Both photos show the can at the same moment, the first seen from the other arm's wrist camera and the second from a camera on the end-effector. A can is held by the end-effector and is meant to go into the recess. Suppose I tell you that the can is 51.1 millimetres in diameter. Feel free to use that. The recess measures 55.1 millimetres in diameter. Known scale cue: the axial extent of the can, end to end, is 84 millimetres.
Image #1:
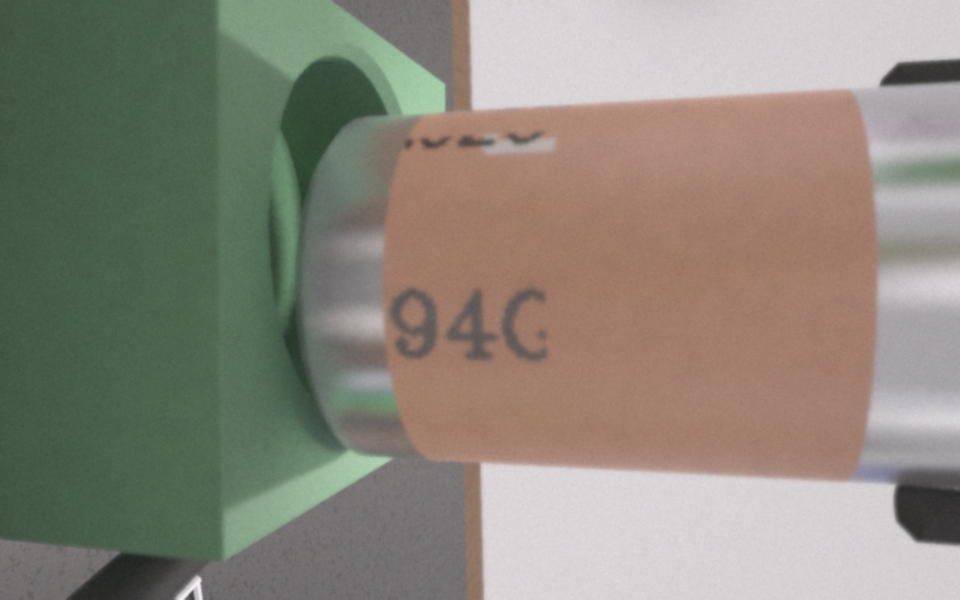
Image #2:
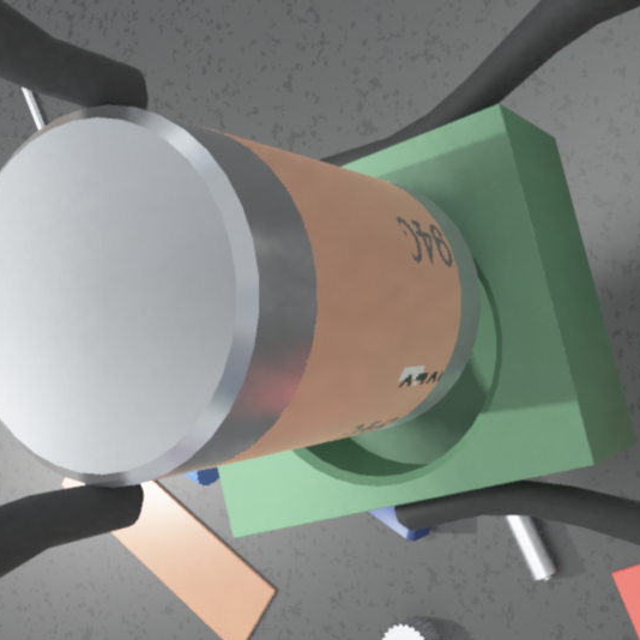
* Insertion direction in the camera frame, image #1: [-0.97, -0.01, 0.26]
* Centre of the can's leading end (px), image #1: [366, 287]
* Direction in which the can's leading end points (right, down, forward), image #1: [-0.97, 0.00, 0.26]
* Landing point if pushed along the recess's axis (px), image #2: [370, 305]
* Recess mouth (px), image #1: [361, 236]
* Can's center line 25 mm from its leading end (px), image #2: [306, 303]
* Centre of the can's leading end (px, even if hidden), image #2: [366, 305]
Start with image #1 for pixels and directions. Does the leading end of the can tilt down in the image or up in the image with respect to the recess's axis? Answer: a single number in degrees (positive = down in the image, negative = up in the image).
0
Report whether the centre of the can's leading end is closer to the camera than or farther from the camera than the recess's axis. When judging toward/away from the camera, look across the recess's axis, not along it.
Closer
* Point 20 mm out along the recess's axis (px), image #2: [321, 348]
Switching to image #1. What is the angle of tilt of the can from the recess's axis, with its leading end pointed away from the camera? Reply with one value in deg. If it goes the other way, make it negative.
0
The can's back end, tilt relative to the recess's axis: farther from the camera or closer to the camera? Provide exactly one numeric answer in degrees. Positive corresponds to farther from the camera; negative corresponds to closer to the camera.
0
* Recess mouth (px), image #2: [367, 346]
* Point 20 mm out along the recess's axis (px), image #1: [484, 234]
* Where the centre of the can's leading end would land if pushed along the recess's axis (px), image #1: [354, 287]
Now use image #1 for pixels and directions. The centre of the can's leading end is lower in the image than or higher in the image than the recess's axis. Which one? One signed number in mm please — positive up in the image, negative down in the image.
-8.0
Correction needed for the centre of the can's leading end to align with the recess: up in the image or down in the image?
Up
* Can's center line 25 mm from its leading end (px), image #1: [526, 287]
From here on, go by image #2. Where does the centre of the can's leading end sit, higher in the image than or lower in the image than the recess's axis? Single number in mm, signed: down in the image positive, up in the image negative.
-8.5
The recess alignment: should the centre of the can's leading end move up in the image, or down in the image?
Down
